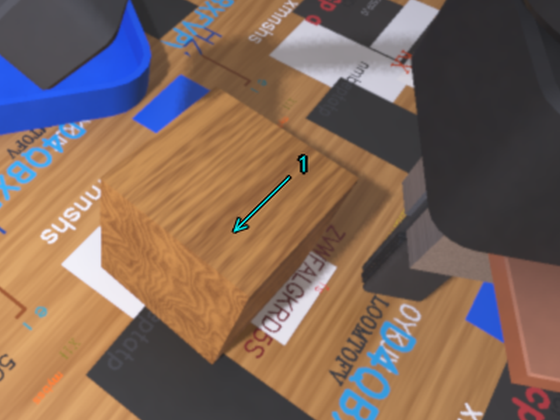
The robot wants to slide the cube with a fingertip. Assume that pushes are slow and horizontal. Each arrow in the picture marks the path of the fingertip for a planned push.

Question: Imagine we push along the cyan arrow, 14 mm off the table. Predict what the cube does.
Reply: It slides along with almost no turn.
